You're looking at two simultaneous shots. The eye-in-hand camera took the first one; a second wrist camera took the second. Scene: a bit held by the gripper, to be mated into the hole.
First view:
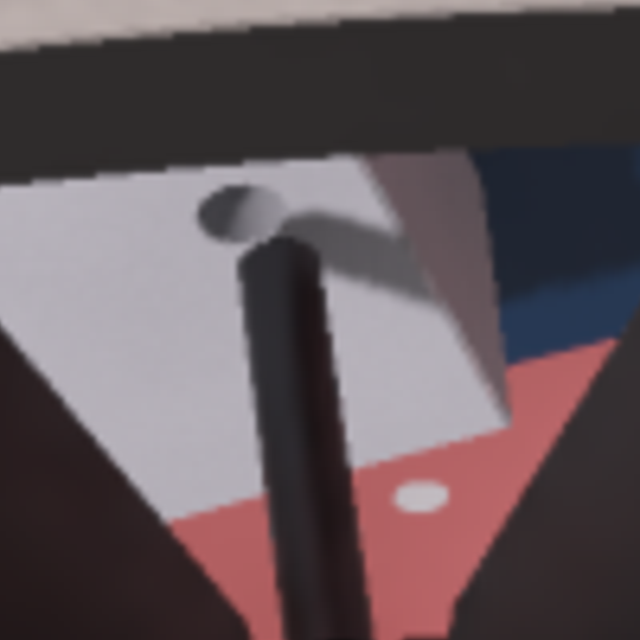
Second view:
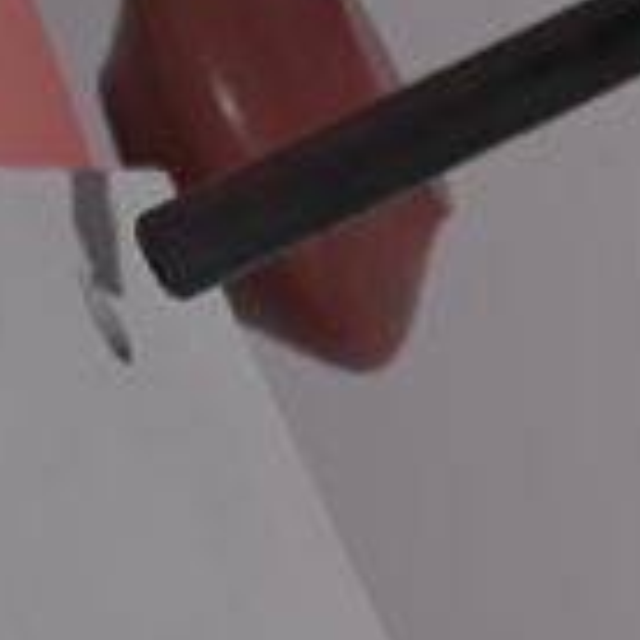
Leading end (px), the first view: (277, 257)
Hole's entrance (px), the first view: (243, 215)
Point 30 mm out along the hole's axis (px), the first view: (265, 592)
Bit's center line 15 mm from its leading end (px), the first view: (302, 443)
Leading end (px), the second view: (153, 262)
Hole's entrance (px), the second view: (106, 312)
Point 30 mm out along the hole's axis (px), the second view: (621, 77)
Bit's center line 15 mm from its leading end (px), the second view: (407, 138)
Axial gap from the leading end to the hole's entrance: 3 mm
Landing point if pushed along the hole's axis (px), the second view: (102, 285)
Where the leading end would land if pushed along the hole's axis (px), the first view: (275, 225)
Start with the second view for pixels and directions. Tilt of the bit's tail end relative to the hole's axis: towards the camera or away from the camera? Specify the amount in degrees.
3 deg away
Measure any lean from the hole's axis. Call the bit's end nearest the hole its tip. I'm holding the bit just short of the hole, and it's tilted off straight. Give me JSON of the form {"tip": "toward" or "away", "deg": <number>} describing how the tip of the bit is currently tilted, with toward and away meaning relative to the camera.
{"tip": "toward", "deg": 3}
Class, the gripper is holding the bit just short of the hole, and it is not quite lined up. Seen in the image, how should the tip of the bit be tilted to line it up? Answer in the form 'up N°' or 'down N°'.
up 2°
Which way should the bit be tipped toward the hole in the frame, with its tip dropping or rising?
rising
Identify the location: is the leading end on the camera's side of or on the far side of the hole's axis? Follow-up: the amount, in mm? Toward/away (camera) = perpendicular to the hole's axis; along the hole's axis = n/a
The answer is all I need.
2 mm to the far side
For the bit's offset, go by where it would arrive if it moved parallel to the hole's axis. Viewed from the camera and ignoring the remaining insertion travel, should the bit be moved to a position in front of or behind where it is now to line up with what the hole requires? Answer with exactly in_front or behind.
in_front
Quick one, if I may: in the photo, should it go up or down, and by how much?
Down, 1 mm
